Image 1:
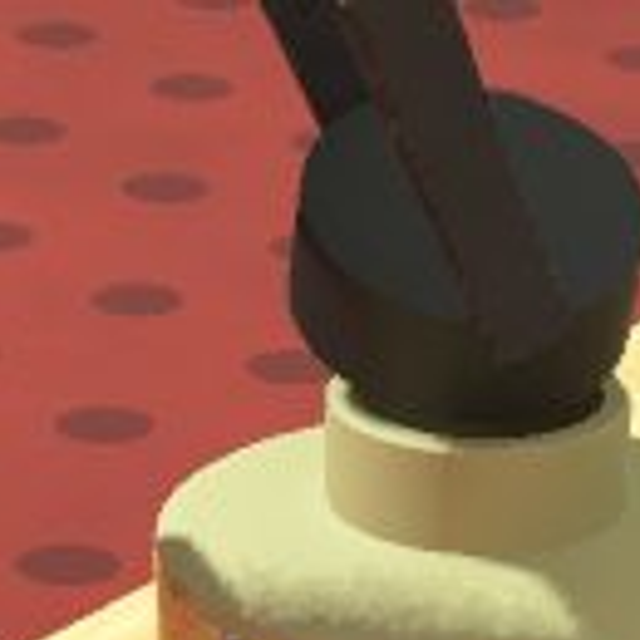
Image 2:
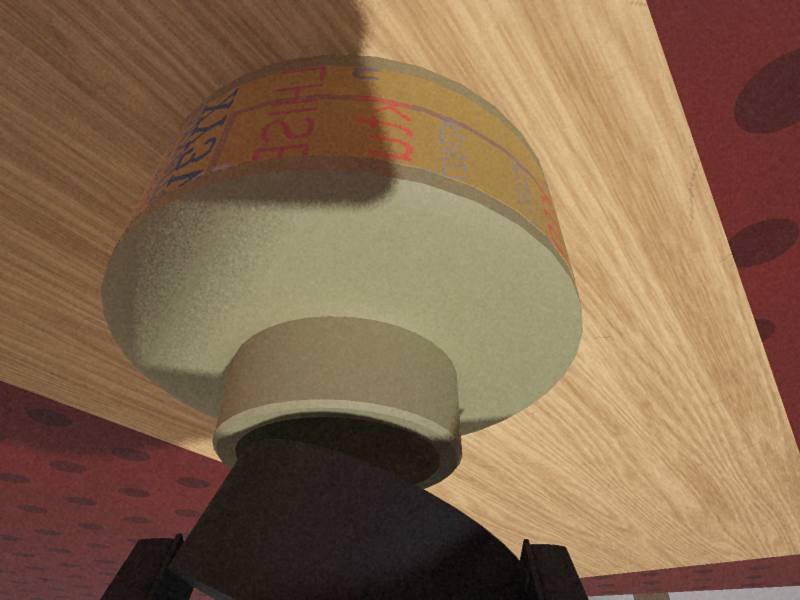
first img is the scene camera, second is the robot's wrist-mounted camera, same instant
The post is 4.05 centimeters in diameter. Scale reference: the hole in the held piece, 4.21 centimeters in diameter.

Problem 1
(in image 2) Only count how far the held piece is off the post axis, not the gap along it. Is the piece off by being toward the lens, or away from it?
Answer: Toward the lens, 1.3 mm.
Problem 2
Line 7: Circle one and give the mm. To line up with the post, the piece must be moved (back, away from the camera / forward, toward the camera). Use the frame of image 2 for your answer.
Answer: Back, away from the camera, 1.3 mm
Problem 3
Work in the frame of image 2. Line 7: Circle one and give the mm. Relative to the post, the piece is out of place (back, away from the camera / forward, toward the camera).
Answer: Forward, toward the camera, 1.3 mm
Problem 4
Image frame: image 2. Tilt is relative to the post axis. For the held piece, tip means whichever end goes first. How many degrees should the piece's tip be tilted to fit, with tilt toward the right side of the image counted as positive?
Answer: -22°
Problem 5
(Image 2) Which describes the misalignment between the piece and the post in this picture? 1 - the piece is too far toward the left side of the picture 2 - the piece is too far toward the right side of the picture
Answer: 2
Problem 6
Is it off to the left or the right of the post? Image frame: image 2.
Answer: right
